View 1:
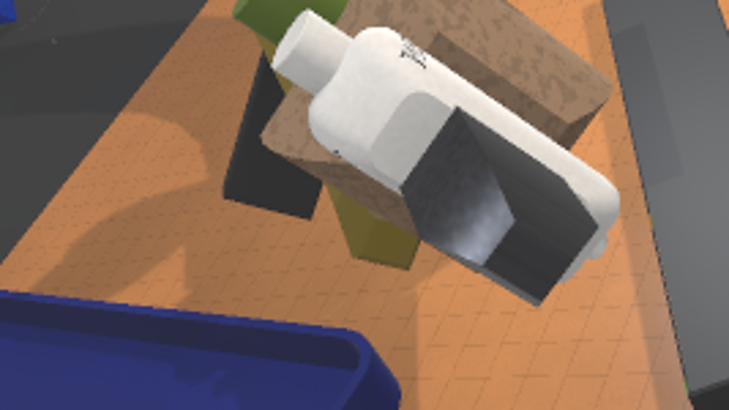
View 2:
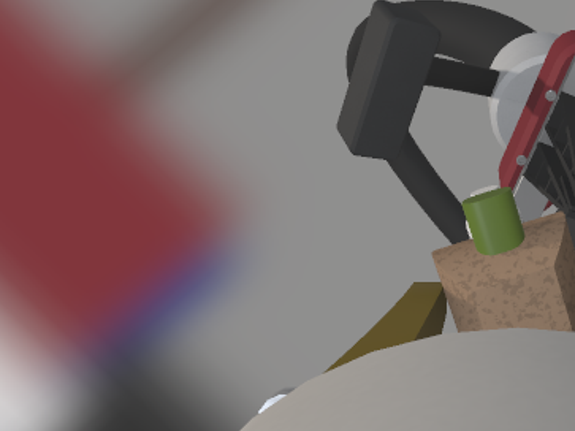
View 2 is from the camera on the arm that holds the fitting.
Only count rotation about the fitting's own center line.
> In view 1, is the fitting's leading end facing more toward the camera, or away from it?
Toward

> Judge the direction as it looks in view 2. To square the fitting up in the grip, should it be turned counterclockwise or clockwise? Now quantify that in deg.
Clockwise, 16.3 degrees

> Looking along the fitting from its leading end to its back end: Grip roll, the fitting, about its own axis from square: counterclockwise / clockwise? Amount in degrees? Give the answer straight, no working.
Clockwise, 16.3 degrees
